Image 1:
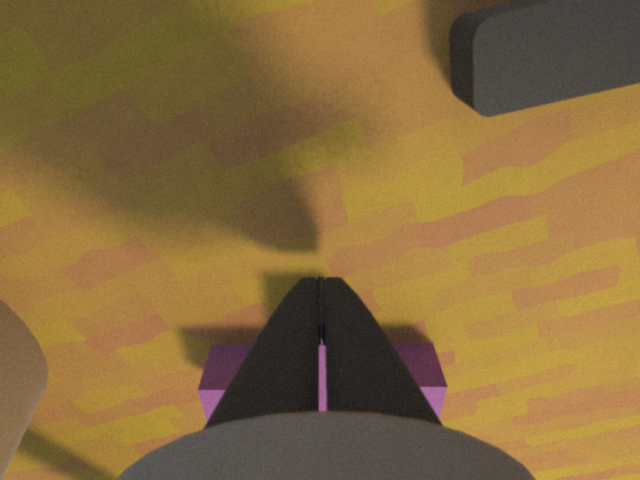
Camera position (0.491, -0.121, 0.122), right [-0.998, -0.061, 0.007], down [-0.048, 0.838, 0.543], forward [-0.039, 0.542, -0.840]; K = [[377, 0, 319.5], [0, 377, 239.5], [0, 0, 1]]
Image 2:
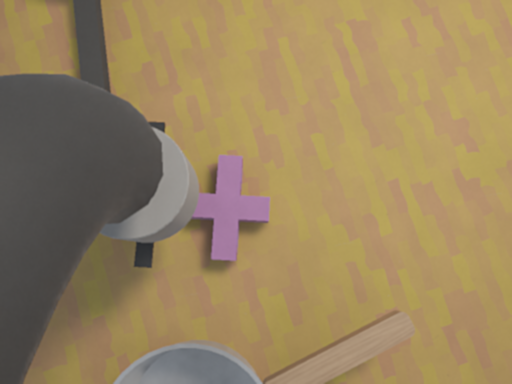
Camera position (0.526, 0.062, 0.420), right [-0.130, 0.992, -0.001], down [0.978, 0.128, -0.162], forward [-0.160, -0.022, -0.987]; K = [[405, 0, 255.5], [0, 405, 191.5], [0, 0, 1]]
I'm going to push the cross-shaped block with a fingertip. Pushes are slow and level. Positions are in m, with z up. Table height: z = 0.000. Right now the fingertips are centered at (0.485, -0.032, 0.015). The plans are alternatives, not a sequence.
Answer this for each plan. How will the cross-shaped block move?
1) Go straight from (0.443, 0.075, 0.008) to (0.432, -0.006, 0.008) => It slides, and turns counterclockwise by about 40° (seen from above).
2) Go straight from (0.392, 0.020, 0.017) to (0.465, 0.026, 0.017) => It slides along with almost no turn.
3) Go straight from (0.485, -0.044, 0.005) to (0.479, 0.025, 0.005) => It slides along with almost no turn.
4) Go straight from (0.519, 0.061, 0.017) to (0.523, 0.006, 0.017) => It slides, and turns clockwise by about 40° (seen from above).
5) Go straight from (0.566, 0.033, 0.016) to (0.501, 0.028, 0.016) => It slides along with almost no turn.
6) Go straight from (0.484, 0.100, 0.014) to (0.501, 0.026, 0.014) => It slides, and turns clockwise by about 25° (seen from above).
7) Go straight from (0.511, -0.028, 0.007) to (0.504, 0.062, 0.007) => It slides, and turns counterclockwise by about 45° (seen from above).
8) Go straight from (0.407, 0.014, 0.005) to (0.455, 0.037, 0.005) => It slides, and turns clockwise by about 10° (seen from above).
